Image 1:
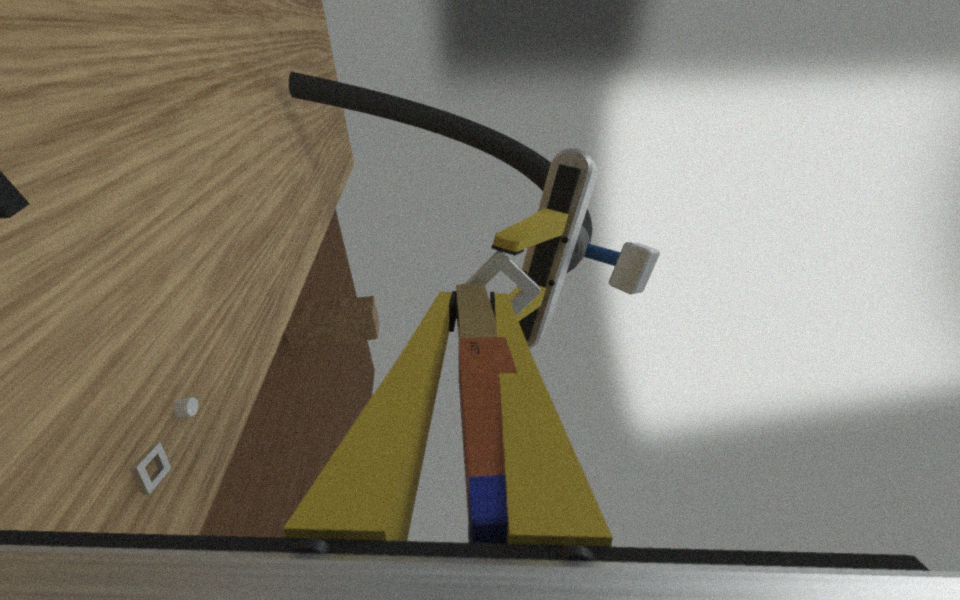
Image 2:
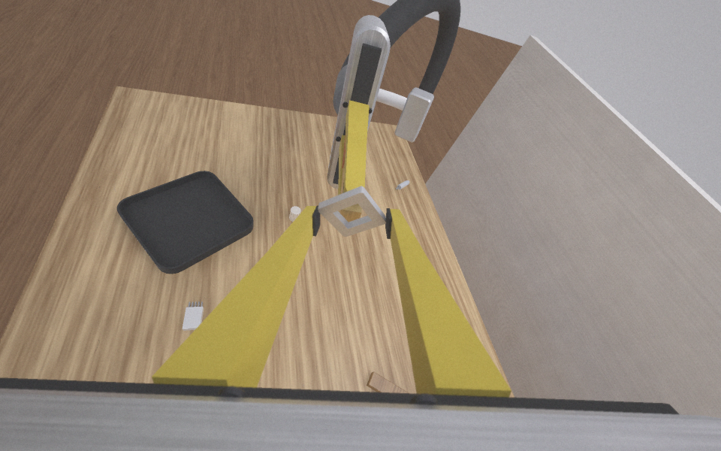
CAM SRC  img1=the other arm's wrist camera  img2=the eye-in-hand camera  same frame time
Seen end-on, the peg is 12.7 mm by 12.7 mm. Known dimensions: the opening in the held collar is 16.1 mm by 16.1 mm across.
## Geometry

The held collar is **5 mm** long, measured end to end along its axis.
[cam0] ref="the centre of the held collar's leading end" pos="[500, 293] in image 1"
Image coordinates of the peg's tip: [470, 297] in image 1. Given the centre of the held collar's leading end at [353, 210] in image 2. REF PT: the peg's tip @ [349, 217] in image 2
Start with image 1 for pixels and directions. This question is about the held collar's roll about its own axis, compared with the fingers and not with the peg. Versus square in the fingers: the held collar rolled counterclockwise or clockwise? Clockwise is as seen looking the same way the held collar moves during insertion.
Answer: counterclockwise
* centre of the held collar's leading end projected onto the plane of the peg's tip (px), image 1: [502, 298]
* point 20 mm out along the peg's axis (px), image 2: [347, 243]
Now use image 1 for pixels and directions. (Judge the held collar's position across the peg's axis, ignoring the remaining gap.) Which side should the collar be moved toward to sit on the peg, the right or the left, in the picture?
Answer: left
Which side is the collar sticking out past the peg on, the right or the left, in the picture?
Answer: right
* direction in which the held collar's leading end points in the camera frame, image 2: [0.03, -0.78, 0.63]
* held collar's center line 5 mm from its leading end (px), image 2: [352, 216]
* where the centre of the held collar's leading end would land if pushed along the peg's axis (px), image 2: [353, 201]
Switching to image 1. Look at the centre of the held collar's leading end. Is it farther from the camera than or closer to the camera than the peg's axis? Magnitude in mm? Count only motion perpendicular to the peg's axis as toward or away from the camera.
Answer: farther, 5 mm
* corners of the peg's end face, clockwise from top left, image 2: [341, 209], [361, 212], [357, 225], [337, 222]
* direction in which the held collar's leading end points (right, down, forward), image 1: [0.10, 0.35, -0.93]
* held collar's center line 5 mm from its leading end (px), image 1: [498, 289]
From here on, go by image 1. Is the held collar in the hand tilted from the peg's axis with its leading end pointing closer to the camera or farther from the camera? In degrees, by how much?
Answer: 0 deg
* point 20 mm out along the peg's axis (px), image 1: [467, 283]
